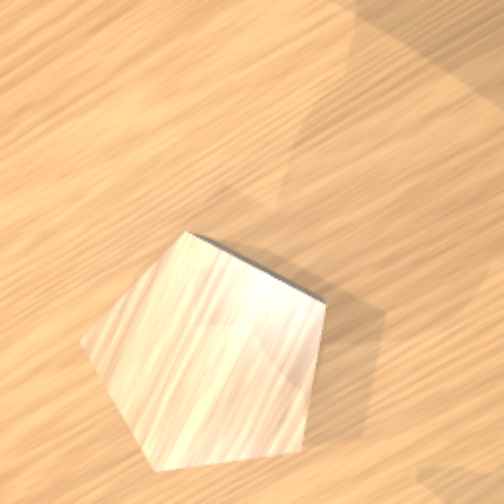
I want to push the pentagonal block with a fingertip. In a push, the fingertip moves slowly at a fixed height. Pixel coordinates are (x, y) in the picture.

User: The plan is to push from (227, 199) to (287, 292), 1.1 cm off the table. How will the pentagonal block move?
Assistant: It slides, and turns clockwise by about 20° (seen from above).
